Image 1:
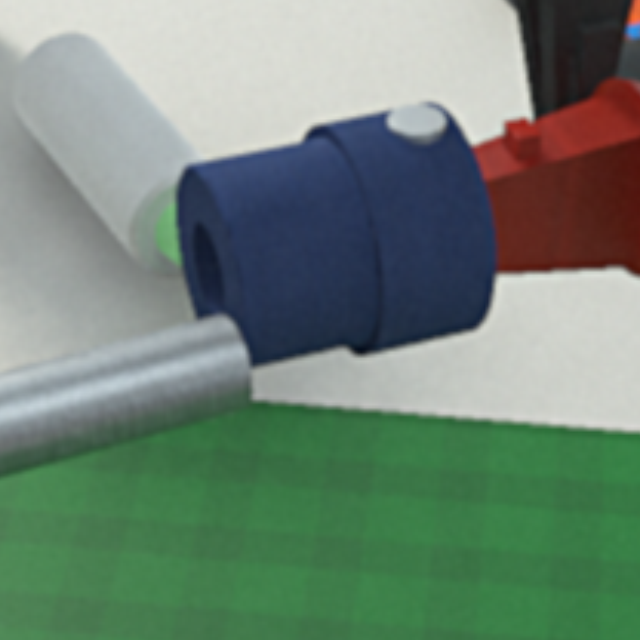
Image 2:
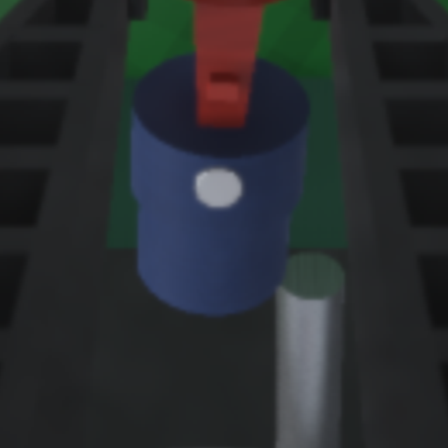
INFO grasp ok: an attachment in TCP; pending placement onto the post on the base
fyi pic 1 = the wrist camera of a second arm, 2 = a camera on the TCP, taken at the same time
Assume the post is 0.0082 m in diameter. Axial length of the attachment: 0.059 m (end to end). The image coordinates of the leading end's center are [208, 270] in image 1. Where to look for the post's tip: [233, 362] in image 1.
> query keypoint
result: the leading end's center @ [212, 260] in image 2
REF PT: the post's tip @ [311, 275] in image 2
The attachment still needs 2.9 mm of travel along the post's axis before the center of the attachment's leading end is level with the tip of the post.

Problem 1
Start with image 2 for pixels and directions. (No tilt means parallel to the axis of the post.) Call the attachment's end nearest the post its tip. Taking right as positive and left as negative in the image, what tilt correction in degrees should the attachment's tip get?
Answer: 3.2°
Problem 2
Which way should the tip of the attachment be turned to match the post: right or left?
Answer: Right
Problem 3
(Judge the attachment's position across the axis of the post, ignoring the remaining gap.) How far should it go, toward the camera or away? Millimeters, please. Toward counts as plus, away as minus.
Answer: -1 mm
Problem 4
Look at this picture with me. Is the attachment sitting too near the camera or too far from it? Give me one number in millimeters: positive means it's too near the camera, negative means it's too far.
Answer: +1 mm
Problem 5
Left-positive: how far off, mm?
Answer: 12 mm
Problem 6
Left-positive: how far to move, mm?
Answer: -12 mm
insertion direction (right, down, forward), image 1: [-0.90, 0.29, -0.31]
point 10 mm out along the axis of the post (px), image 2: [312, 209]
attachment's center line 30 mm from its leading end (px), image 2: [224, 49]
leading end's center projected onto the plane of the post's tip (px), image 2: [212, 279]
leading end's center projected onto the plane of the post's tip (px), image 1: [177, 278]
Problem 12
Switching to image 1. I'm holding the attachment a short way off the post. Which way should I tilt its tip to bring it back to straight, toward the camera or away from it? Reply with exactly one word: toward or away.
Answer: toward
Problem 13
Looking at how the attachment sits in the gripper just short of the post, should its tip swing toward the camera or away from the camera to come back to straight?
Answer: Its tip should swing 2.5° toward the camera.
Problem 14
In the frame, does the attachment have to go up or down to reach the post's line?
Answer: It has to go down in the frame.
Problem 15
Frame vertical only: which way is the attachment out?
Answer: Toward the top
